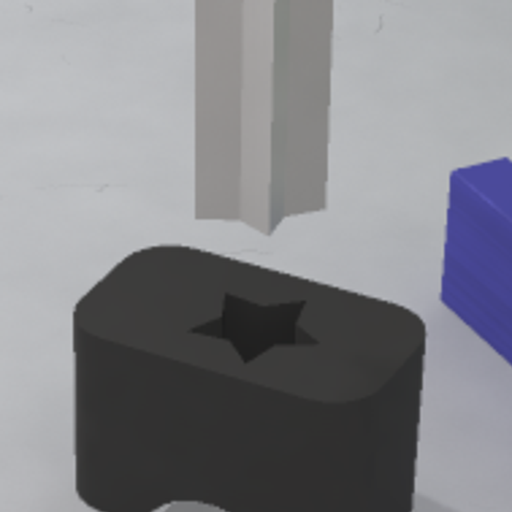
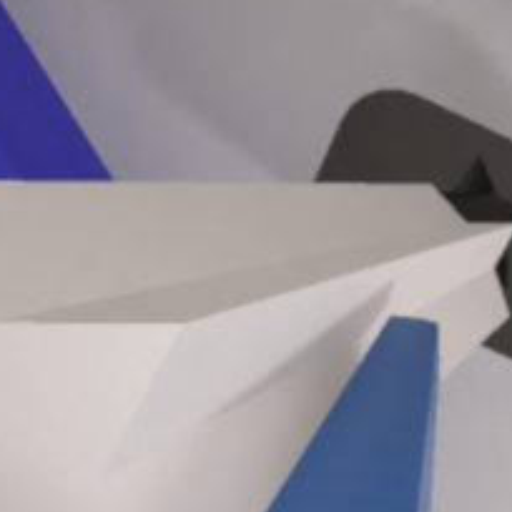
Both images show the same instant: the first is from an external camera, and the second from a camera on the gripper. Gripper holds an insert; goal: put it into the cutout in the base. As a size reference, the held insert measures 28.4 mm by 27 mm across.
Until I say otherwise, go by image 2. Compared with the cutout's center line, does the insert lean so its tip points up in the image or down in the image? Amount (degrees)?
Up, 1.8 degrees
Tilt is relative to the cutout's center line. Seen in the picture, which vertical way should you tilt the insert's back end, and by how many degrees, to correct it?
Up, 1.8°
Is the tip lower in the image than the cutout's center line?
Yes
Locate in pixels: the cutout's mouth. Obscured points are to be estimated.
(472, 226)
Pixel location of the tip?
(449, 262)
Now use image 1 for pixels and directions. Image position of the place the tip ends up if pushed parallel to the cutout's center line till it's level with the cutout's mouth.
(253, 310)
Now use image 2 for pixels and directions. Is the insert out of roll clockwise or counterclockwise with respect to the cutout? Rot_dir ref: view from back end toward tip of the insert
Counterclockwise
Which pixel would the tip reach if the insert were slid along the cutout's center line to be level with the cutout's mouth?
(477, 256)
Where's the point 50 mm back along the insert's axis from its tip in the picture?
(366, 295)
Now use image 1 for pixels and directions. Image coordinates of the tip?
(256, 204)
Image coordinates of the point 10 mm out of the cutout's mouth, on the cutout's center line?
(258, 286)
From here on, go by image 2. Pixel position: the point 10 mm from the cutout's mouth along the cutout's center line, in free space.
(462, 226)
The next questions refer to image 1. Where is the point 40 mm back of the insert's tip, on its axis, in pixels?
(260, 29)
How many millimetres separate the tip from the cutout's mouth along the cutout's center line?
26.4 mm
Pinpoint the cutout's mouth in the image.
(257, 326)
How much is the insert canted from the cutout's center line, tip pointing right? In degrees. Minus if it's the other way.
0.7
